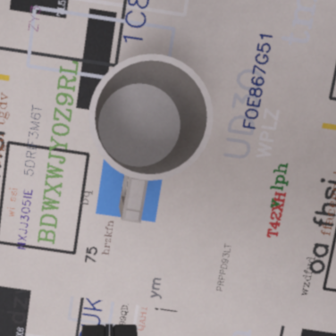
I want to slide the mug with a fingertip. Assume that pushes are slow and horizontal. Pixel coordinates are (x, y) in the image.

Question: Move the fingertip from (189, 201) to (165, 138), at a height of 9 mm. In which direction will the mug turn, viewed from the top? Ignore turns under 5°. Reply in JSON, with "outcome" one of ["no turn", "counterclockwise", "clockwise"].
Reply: {"outcome": "counterclockwise"}
